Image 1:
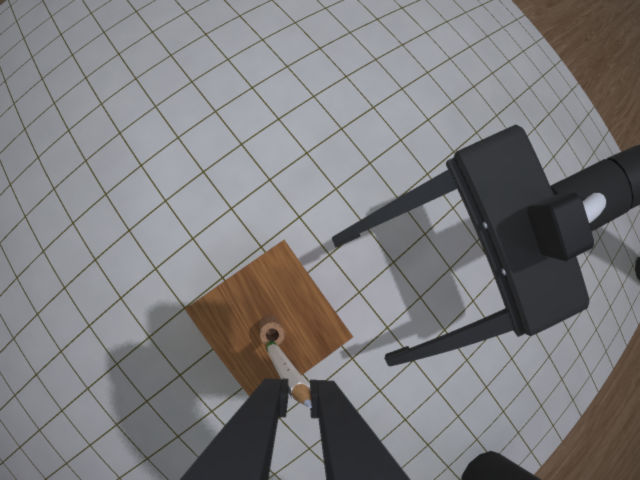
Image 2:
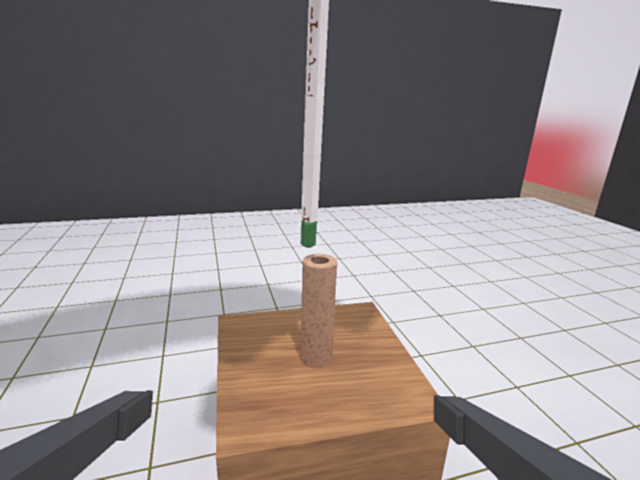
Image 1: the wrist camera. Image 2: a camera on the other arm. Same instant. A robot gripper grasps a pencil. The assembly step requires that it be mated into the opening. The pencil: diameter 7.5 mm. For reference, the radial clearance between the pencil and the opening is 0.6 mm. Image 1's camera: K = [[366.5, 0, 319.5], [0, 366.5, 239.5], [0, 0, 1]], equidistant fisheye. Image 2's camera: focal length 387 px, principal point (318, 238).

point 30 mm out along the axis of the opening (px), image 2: (322, 197)
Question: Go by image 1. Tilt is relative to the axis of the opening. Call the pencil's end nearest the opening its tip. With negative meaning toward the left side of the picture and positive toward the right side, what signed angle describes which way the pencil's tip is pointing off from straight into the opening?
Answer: -3.0°
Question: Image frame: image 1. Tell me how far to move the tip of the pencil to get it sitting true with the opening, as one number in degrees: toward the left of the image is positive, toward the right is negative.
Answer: -3.0°
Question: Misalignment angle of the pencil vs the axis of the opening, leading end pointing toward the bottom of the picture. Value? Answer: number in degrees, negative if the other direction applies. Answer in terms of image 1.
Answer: 2.3
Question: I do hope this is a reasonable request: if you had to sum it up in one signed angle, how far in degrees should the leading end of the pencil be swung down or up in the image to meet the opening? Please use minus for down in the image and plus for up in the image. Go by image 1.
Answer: +2.3°
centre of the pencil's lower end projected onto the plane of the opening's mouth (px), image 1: (270, 344)
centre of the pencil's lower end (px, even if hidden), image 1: (271, 346)
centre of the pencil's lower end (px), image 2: (308, 245)
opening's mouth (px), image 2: (320, 260)
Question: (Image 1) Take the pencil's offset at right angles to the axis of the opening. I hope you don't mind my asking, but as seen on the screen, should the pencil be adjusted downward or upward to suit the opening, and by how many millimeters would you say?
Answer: Upward, 6.7 mm
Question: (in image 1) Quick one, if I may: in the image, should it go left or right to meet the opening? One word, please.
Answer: right
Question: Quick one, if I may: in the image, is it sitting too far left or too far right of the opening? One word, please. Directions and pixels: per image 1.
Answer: left
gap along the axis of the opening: 5.8 mm
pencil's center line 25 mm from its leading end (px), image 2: (310, 194)
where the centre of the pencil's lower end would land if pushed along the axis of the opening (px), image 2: (307, 256)
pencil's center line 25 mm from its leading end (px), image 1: (274, 352)
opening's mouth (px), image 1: (272, 334)
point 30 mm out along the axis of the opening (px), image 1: (274, 342)
